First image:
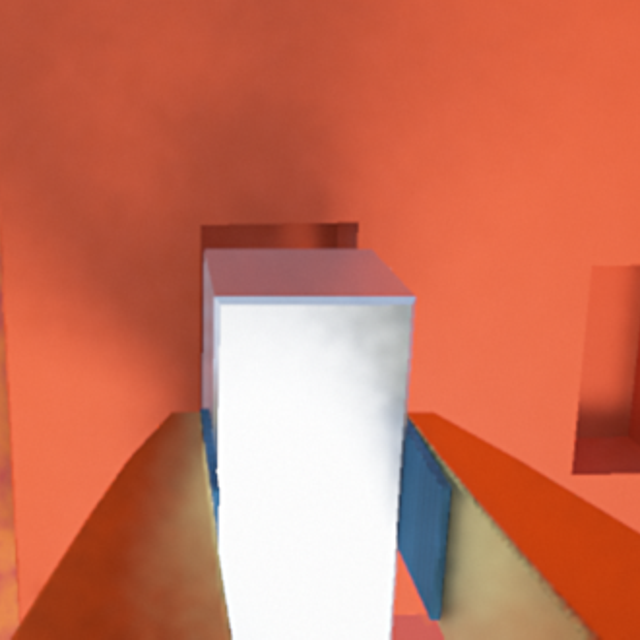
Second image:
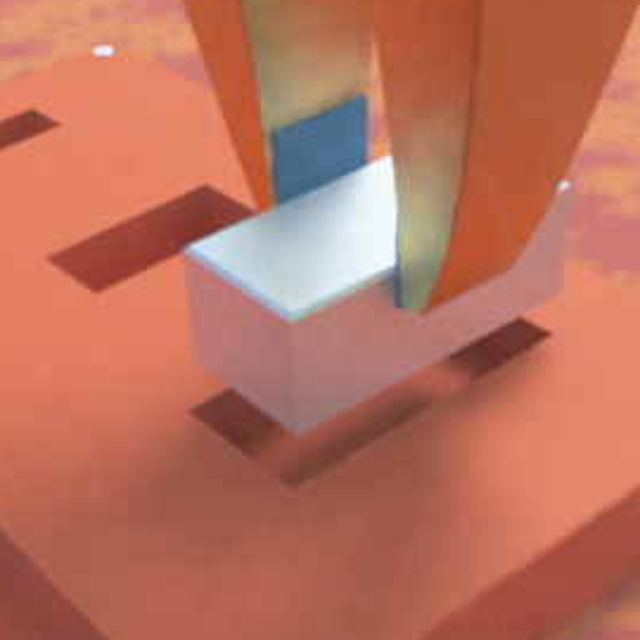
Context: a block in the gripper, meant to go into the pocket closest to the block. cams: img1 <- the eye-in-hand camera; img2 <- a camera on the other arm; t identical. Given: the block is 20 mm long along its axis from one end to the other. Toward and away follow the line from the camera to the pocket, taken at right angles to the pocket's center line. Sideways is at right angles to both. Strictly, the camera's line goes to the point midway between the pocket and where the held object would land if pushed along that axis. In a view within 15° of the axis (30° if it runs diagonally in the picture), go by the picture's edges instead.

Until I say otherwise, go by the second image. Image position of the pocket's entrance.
[372, 371]

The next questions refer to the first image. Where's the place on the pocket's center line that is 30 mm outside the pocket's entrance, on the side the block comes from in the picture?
[322, 489]

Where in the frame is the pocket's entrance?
[276, 380]

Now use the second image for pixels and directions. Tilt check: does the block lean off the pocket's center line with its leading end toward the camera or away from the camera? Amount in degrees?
0°

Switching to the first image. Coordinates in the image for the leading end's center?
[281, 409]

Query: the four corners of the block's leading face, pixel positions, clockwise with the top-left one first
[208, 252], [364, 252], [347, 553], [205, 553]

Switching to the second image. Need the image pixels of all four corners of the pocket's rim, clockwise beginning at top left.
[187, 410], [439, 274], [554, 334], [292, 489]

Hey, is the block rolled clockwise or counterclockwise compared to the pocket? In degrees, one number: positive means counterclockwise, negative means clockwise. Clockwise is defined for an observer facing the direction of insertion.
0

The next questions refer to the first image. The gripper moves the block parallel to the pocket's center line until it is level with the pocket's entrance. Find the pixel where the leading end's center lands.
[272, 386]

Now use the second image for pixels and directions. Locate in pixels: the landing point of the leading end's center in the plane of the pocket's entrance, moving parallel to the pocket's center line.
[381, 370]

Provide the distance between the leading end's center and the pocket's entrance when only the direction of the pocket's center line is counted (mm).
7.8 mm

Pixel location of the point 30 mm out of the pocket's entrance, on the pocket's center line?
[363, 202]

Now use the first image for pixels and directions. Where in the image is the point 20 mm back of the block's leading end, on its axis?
[307, 490]

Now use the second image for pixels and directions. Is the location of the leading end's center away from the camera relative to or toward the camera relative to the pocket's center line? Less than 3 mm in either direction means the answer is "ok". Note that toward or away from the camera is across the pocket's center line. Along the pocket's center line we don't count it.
ok

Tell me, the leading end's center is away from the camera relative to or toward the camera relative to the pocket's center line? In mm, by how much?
Away, 0.2 mm

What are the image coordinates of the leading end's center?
[379, 329]
